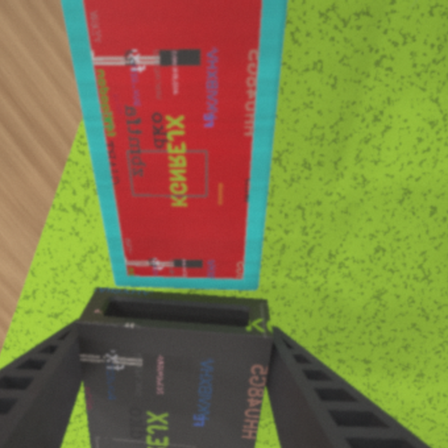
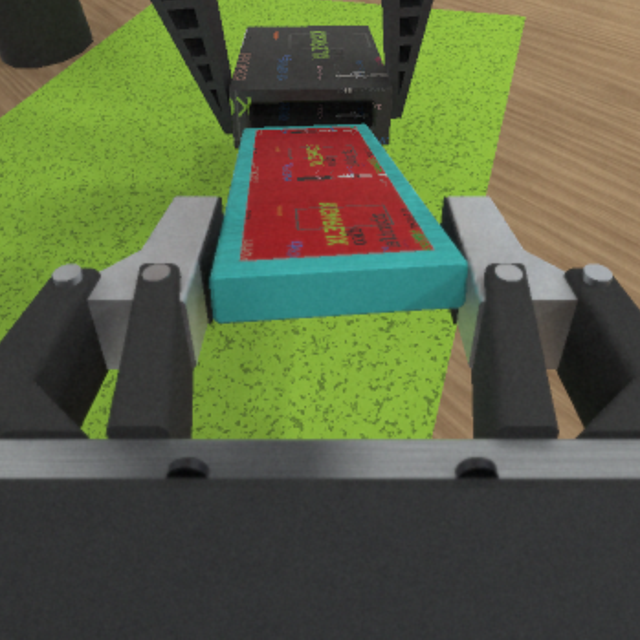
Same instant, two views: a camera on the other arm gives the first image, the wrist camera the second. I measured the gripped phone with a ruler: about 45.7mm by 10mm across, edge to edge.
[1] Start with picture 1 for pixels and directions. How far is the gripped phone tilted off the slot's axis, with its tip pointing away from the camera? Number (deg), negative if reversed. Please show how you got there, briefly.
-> If it were straight, the gripped phone would be seen about 63° from end-on
It's seen about 51° from end-on
Its back end leans 63 - 51 = 12° towards the camera, so its tip points away from the camera
Final answer: 12
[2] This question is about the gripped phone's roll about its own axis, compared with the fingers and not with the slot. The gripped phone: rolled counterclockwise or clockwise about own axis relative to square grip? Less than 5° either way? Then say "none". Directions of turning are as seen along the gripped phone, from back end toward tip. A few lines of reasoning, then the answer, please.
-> Across its tip, its midline runs from (119, 278) to (255, 282)
Square in the fingers, that would run from (119, 277) to (255, 282)
So it's rolled about 1° counterclockwise
Final answer: none
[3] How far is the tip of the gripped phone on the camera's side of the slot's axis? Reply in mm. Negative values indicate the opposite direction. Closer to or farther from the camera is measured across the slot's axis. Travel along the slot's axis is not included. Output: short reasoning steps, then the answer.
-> Picture 1: tip at (186, 280), slot at (177, 310)
Picture 2: tip at (305, 138), slot at (311, 117)
Let g be the gap along the axis, d the offset away from picture 1's camera, and s the offset to the right in picture 1
s ≈ 2.8 mm
In picture 1 it looks 10.0 mm out along the axis: 0.86 g + 0.51 d - 0.01 s = 10.0
In picture 2 it looks 7.8 mm out along the axis: 0.4 g + 0.91 d + 0.05 s = 7.8
Solving: g = 9.0 mm, d = 4.5 mm
Final answer: -4.5
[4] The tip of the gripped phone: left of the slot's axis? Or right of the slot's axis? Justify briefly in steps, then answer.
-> Tip at (186, 280), slot at (177, 310)
Gap along the axis ≈ 9.0 mm
Pushed straight in, it lands at (185, 304)
Its miss has a component of 8.4 px right
Scale that way ≈ 3.02 px/mm
Offset = 8.4 / 3.02 = 2.8 mm
Final answer: right
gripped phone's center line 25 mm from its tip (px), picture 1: (183, 211)
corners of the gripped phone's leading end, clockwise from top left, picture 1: (122, 270), (255, 273), (256, 290), (116, 286)
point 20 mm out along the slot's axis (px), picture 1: (178, 253)
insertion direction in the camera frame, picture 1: [-0.03, 0.85, 0.52]
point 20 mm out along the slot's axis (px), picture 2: (312, 140)
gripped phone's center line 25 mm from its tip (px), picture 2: (310, 156)
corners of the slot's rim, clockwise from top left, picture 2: (248, 104), (373, 102), (372, 129), (250, 132)
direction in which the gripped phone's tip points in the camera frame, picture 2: [-0.10, -0.31, 0.94]
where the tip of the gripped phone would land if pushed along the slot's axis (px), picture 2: (305, 128)
